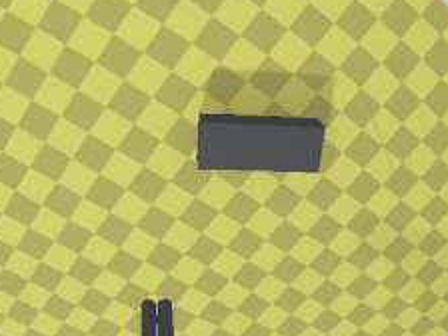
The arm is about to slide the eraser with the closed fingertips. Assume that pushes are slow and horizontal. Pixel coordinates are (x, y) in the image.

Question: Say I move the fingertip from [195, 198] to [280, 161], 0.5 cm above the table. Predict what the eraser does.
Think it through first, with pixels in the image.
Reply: In the image, it goes mostly right.
The center of mass is at [259, 143].
The push's line passes below the center of mass.
Pushing right, below the center of mass, turns it counterclockwise.
Answer: It slides, and turns counterclockwise by about 10° (seen from above).
